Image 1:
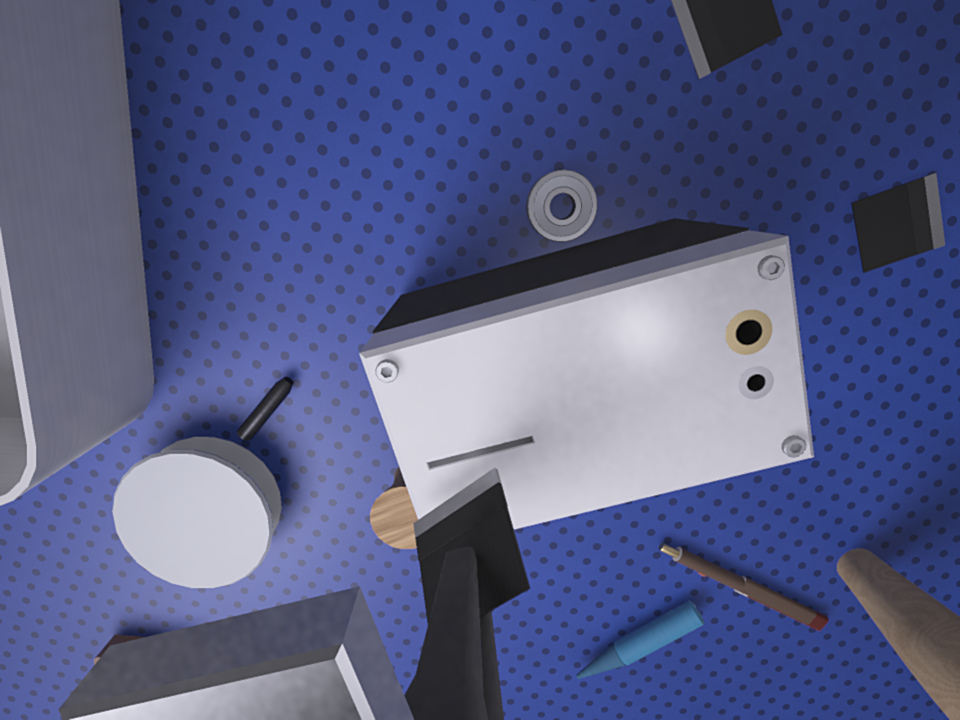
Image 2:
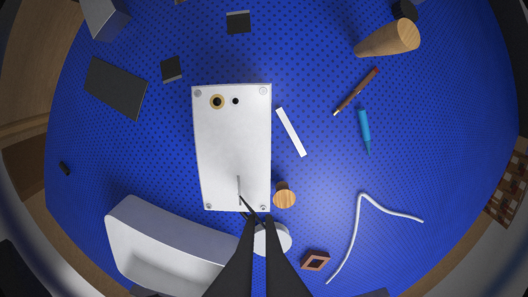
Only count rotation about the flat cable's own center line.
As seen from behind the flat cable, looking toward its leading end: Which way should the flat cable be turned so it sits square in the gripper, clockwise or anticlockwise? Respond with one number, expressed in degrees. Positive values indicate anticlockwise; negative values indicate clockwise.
-28
